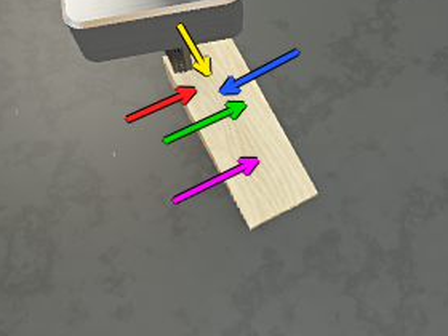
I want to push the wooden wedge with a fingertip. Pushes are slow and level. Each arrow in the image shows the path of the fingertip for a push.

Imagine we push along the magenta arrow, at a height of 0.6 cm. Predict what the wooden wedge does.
It slides, and turns counterclockwise by about 25° (seen from above).
